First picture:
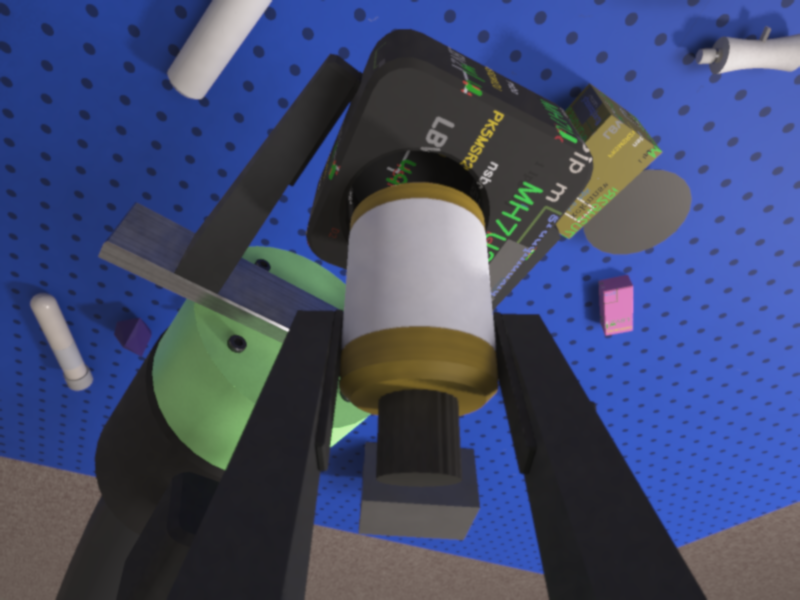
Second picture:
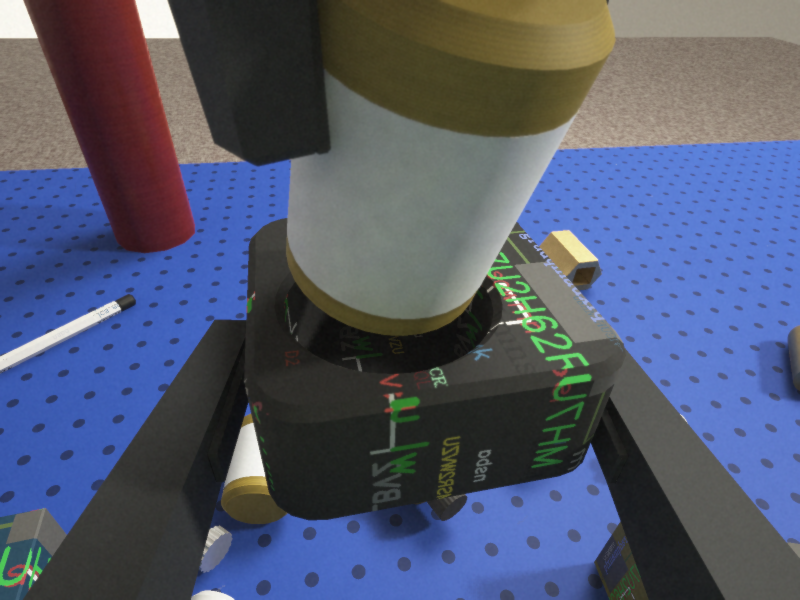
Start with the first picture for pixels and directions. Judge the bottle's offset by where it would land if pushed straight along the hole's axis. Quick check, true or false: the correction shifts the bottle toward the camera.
False

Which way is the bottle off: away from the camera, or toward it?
toward

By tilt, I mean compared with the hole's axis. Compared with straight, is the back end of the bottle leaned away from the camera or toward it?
Away from the camera

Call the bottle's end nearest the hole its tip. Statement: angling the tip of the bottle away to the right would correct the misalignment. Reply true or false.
false

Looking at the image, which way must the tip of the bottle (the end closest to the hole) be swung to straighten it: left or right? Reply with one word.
left
